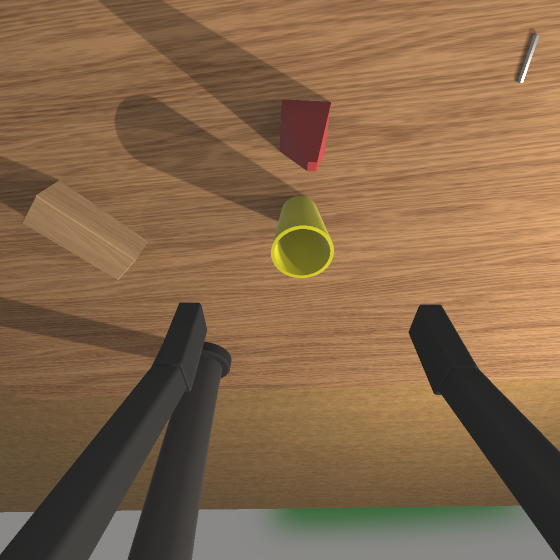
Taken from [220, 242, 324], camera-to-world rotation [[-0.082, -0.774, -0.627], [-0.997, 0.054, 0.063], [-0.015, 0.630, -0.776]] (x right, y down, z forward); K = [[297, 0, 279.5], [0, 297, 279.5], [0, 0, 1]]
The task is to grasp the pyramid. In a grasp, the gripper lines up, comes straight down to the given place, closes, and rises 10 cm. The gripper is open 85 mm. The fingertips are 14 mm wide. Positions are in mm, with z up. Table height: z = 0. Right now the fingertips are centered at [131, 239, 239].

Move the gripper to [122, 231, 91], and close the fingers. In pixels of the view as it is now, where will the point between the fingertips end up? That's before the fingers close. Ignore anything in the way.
[308, 192]

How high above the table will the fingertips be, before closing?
91 mm

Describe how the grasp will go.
The fingers miss it, and close on air.

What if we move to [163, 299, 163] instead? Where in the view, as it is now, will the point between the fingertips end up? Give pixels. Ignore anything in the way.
[190, 181]

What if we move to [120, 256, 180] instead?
[275, 259]

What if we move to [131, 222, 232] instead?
[347, 304]

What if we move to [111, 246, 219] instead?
[292, 315]

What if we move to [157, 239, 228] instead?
[305, 249]

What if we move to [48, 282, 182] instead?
[249, 342]

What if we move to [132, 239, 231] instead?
[307, 302]

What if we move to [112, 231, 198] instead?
[320, 287]
